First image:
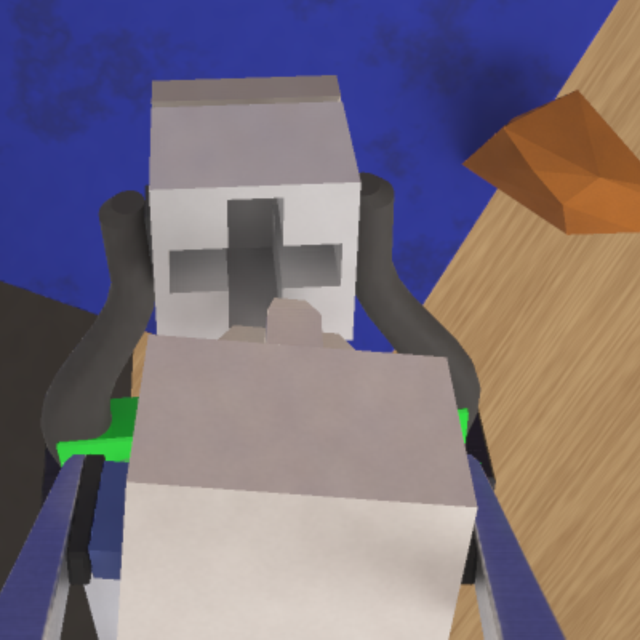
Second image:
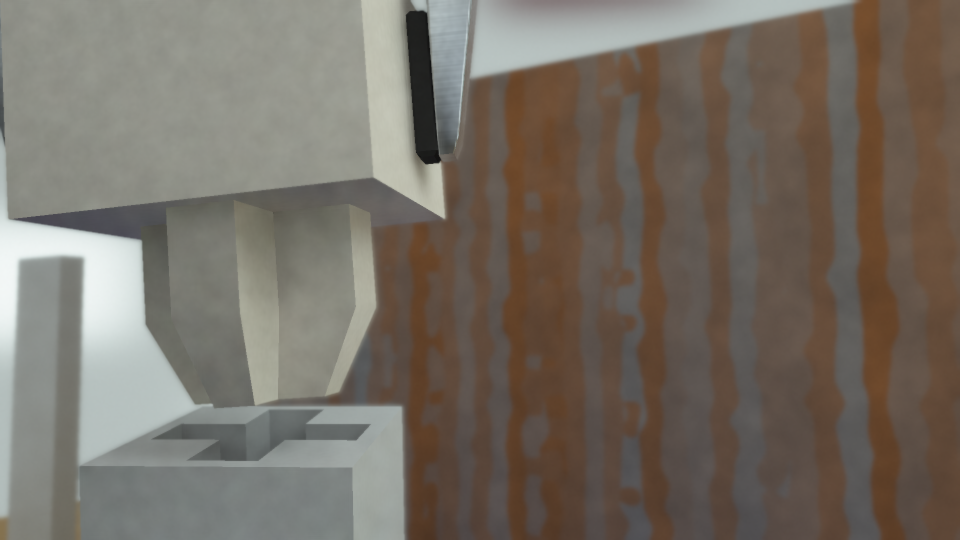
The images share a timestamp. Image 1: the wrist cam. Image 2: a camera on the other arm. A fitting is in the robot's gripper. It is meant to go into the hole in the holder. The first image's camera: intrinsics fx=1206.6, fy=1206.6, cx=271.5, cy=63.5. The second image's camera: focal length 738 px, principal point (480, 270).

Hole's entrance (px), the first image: (255, 268)
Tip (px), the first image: (284, 341)
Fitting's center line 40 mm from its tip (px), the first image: (288, 569)
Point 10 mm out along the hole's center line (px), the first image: (260, 317)
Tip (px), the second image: (267, 398)
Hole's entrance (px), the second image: (264, 431)
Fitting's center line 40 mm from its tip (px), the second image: (247, 40)
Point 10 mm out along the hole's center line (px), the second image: (262, 349)
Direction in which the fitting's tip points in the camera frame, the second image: [0.08, 0.99, -0.07]
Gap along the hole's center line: 5.8 mm
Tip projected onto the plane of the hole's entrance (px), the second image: (269, 451)
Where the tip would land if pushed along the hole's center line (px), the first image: (281, 313)
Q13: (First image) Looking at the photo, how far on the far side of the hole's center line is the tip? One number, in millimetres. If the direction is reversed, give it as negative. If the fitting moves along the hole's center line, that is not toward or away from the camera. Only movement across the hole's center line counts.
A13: 8.9
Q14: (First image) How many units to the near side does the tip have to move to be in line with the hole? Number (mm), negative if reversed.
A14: 8.9
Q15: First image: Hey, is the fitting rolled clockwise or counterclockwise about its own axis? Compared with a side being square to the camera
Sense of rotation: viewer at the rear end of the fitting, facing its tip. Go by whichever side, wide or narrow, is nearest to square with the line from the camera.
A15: Clockwise
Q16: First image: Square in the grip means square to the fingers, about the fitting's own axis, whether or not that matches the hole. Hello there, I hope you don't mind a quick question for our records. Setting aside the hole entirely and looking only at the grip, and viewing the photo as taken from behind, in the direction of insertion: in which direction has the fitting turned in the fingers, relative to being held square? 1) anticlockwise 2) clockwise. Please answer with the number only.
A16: 2
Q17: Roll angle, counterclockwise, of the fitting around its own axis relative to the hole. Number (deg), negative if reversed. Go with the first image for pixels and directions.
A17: -5
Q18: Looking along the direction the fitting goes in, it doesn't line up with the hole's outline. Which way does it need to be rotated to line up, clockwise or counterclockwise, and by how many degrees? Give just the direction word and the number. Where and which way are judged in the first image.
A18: counterclockwise 5
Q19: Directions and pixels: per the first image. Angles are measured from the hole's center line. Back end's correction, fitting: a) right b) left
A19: a
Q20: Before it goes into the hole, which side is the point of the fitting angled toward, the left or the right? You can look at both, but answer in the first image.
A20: It's angled toward the right.
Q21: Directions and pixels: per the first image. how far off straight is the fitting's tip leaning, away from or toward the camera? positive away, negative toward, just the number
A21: +6°
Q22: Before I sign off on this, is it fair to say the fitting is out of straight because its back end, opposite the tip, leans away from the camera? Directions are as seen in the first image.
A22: No
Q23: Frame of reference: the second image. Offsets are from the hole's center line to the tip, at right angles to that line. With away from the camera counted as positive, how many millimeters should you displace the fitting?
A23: 9.4 mm
